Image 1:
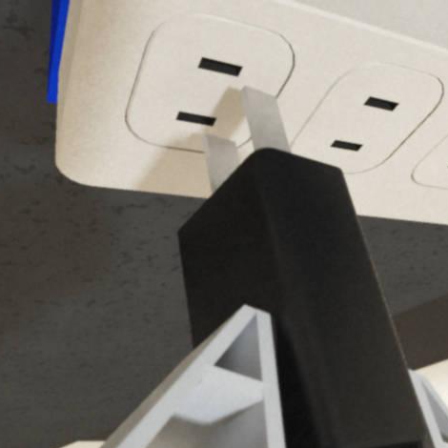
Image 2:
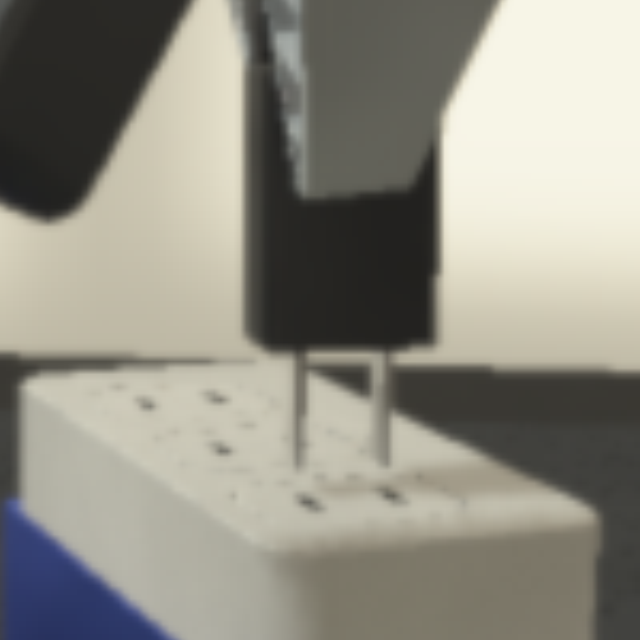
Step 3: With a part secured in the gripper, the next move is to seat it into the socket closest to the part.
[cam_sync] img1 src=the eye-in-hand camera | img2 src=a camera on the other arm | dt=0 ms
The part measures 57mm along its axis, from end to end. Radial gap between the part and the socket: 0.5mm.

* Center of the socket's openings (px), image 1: (207, 94)
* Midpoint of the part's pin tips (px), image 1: (237, 116)
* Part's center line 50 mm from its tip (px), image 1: (303, 409)
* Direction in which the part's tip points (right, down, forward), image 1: [-0.20, -0.86, 0.47]
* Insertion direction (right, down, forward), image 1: [-0.17, -0.86, 0.49]
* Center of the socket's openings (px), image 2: (350, 499)
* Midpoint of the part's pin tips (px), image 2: (337, 465)
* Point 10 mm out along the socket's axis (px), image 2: (352, 431)
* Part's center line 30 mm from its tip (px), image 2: (340, 258)
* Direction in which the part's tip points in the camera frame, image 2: [-0.01, 0.98, 0.18]
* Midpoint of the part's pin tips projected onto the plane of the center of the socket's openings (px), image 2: (336, 490)
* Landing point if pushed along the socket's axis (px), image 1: (234, 100)

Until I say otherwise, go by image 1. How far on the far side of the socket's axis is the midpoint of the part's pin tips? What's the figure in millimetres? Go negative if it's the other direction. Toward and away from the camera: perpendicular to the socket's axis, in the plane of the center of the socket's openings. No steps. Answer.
2.5

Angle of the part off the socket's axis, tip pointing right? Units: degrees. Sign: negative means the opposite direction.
-2

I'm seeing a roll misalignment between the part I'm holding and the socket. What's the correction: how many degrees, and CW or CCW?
11° CCW

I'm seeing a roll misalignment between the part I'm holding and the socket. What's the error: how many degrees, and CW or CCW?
11° CW

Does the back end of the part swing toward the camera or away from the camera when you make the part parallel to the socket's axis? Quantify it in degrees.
Toward, 1 deg

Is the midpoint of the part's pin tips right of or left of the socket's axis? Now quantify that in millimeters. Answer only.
Right, 4.4 mm

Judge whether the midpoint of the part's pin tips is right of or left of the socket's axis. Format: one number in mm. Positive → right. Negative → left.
4.4
